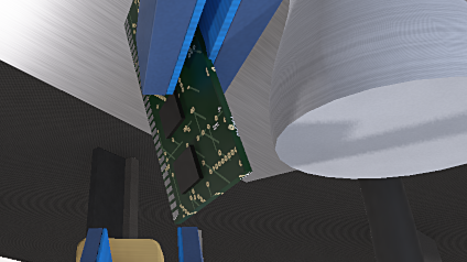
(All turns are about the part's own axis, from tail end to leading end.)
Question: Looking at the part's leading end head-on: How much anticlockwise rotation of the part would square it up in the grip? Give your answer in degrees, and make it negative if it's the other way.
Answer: 9
